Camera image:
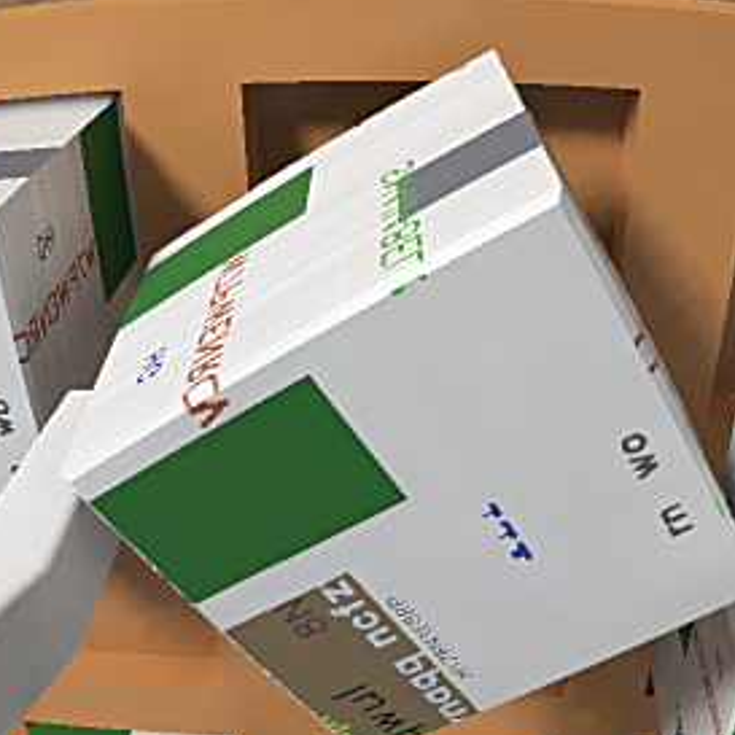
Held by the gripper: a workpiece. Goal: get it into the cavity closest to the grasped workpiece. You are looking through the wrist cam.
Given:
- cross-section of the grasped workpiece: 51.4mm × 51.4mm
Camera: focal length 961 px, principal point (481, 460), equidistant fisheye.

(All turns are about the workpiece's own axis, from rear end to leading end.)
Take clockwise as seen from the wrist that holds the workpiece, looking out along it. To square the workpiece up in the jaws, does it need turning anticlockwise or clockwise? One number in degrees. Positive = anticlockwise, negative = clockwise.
-31

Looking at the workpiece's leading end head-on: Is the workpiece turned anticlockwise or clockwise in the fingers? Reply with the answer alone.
clockwise

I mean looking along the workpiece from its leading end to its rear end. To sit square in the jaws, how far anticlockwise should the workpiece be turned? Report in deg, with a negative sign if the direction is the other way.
31

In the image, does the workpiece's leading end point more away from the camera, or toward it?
away
